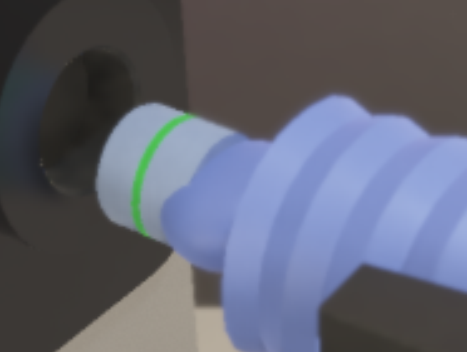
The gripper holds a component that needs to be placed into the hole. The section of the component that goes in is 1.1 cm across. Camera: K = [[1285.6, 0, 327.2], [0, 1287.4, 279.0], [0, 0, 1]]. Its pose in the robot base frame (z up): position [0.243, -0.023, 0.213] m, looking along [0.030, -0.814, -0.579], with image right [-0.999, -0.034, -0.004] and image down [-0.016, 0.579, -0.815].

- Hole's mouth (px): (92, 122)
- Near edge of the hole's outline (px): (47, 106)
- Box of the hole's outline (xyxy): [42, 50, 138, 191]
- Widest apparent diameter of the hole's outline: 145 px
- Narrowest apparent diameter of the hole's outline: 90 px
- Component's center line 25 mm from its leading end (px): (385, 261)
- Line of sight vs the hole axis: 52.6°
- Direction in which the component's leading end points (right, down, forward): [-0.85, -0.35, 0.39]
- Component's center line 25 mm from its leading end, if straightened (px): (386, 245)
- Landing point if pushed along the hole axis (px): (103, 151)

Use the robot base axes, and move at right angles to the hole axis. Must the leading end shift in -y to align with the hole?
No

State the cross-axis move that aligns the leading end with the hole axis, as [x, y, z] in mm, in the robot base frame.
[0.4, 0.8, 3.3]

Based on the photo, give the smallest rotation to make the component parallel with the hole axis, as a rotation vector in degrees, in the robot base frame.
[2, 3, 0]

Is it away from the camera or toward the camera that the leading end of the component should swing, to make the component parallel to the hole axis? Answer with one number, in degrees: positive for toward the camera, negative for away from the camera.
-2.2

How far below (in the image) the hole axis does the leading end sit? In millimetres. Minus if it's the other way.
2

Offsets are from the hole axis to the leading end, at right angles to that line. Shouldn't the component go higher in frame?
Yes

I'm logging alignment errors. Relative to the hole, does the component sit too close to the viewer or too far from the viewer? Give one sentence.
It sits too far from the viewer.

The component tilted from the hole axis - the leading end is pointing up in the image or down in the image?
Up

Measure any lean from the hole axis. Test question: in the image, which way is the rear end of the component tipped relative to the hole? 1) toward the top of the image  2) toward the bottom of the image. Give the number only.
2
